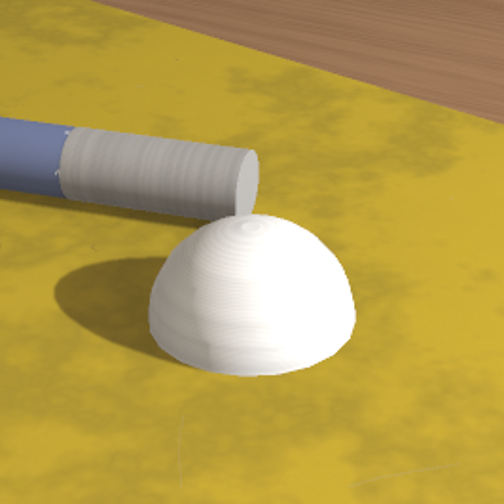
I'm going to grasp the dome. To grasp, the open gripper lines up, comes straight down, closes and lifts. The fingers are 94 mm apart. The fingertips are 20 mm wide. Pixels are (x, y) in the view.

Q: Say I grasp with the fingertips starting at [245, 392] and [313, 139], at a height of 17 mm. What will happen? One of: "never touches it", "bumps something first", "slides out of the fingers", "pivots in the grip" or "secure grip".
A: slides out of the fingers
